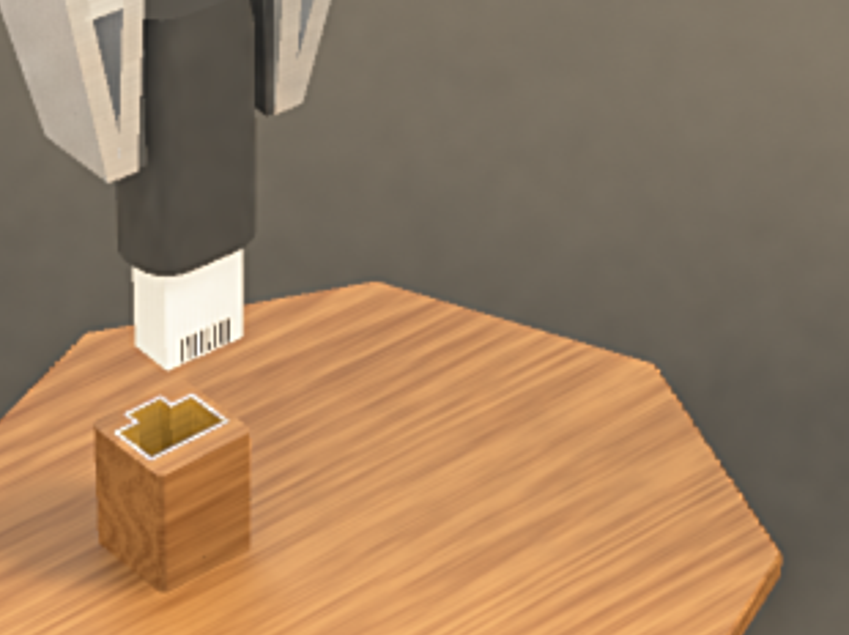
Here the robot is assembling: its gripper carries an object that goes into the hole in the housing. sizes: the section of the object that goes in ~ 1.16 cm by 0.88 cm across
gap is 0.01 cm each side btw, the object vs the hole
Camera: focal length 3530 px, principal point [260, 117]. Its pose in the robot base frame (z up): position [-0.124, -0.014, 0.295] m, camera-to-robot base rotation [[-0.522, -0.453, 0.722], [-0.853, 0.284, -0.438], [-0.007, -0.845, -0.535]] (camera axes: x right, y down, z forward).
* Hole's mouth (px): [171, 427]
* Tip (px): [189, 342]
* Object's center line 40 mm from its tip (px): [183, 66]
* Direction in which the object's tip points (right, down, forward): [0.01, 0.84, 0.53]
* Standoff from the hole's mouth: 15.3 mm
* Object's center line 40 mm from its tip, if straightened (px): [183, 66]
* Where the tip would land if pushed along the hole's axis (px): [191, 441]

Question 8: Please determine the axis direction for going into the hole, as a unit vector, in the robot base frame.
[0.00, 0.00, -1.00]

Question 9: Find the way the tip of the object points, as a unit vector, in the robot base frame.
[0.00, 0.00, -1.00]

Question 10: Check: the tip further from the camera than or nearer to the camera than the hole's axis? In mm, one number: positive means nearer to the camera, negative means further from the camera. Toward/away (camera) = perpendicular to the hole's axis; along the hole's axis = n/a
3.0

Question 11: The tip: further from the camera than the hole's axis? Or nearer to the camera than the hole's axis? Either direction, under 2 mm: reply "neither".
Nearer
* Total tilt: 0°
